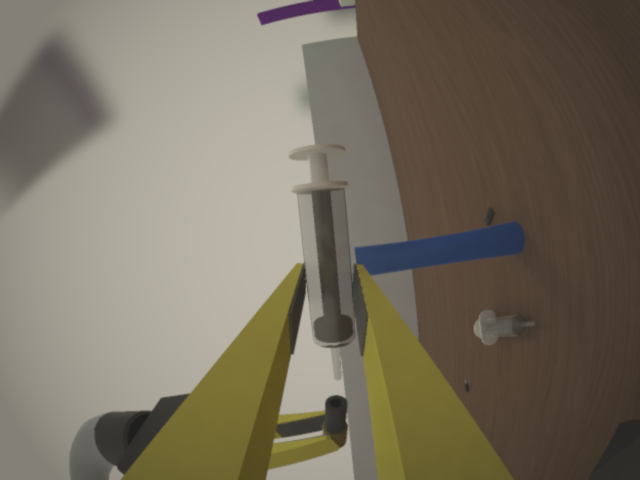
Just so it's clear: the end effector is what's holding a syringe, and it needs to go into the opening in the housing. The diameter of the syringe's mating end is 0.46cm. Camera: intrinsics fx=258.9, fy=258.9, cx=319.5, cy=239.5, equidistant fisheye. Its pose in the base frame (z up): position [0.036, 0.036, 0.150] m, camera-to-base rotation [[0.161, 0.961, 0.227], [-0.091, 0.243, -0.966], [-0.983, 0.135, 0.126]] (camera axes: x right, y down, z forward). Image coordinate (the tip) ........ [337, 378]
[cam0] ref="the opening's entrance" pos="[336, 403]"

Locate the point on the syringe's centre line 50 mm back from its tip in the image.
[329, 283]

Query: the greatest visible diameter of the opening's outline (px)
13 px

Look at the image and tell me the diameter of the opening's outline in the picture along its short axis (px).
9 px

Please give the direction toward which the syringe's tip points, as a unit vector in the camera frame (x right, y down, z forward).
[0.10, 0.99, 0.12]

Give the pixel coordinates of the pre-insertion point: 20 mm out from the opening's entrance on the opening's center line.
[337, 376]

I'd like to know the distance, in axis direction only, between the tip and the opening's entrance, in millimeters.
15 mm

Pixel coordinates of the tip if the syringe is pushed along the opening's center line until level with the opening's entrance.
[337, 397]

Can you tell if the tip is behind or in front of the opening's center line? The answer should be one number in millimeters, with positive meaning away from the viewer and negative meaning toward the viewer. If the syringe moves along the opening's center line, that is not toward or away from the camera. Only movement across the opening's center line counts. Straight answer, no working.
+4

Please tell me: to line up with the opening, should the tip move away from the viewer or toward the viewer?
toward

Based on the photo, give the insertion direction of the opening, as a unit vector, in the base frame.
[0.99, 0.00, 0.15]

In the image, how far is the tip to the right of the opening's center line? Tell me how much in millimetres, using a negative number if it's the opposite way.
0

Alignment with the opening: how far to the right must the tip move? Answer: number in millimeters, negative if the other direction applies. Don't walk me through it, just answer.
0

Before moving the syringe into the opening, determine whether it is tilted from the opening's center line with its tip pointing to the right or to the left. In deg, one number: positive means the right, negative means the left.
+6

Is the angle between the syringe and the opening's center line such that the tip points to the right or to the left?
right

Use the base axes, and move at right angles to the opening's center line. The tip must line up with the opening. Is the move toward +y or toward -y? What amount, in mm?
+y, 4 mm

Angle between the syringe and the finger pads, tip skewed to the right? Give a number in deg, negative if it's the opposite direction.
+6

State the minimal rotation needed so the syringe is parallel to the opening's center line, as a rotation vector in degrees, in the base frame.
[1, -6, -7]

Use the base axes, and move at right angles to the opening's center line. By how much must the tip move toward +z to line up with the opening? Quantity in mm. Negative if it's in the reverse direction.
0

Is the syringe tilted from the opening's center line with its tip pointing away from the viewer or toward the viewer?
toward

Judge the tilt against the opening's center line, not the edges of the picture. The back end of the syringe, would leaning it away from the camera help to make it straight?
No

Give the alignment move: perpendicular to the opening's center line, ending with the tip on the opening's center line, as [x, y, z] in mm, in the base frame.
[0.0, 4.0, 0.1]
